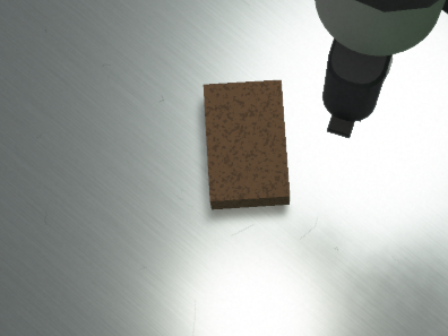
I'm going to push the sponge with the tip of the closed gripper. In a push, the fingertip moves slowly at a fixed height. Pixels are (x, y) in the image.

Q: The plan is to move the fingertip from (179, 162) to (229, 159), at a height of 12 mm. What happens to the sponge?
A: It slides, and turns counterclockwise by about 15° (seen from above).
